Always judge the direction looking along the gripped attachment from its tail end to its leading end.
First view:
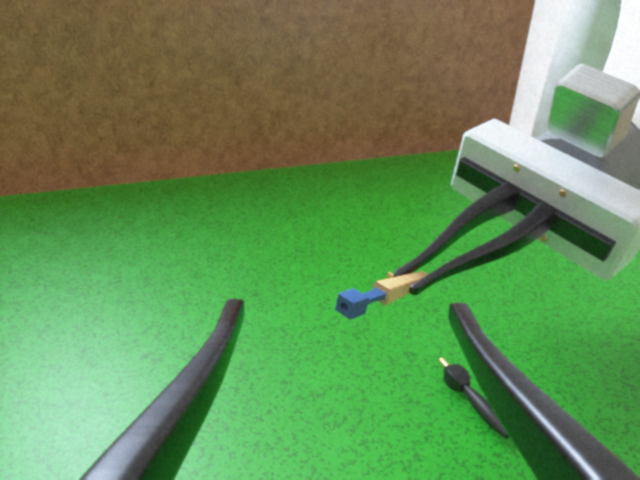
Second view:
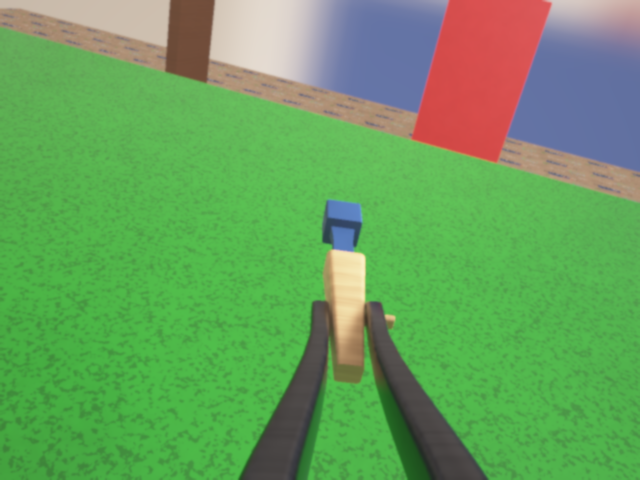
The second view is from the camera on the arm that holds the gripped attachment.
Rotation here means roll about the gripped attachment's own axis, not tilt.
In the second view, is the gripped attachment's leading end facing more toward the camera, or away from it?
Away

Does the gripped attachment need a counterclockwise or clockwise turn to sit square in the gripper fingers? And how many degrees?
Counterclockwise, 9°

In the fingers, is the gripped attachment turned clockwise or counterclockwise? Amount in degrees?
Clockwise, 9°
